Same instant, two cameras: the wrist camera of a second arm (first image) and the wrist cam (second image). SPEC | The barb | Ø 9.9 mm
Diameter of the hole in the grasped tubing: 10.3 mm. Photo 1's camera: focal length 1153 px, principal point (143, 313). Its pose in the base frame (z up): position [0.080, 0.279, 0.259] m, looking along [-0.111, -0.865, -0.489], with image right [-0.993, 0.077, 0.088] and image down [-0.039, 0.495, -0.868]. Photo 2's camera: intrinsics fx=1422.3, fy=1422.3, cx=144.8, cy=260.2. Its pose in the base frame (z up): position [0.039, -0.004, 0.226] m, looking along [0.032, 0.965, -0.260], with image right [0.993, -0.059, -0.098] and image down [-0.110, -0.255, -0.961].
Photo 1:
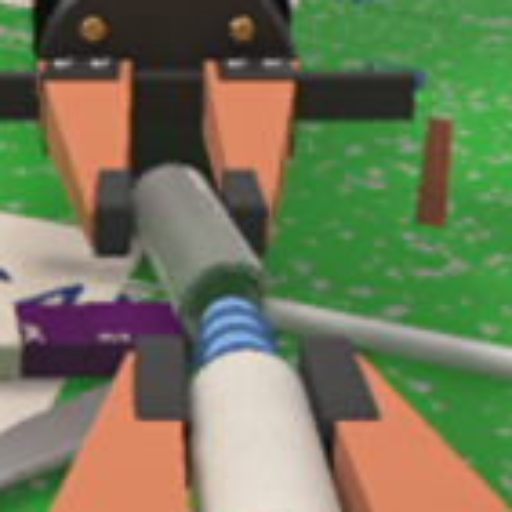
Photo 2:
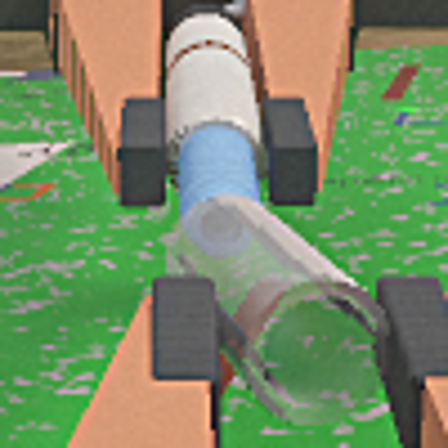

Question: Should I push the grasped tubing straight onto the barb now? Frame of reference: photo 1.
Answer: Not yet. Tilt the grasped tubing's back end 10 degrees to the right and 10 degrees away from the viewer, pivoting on its leading end. Then guide it straight on.
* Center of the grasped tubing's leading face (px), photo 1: (227, 305)
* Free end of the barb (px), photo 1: (231, 326)
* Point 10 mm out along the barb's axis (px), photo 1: (226, 298)
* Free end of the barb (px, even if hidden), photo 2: (221, 226)
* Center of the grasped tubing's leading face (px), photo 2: (223, 253)
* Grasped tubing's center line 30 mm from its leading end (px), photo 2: (305, 339)
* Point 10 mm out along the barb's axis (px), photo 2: (224, 261)
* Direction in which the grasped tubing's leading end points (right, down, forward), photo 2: [-0.19, -0.26, 0.95]
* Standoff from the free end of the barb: 8 mm
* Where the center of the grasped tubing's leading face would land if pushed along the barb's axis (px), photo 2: (221, 227)
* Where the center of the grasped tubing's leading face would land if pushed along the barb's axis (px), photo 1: (231, 327)
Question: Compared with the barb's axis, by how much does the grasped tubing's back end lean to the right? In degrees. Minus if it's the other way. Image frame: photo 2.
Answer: 13
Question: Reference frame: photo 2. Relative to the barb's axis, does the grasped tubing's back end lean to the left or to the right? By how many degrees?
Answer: Right, 13 degrees
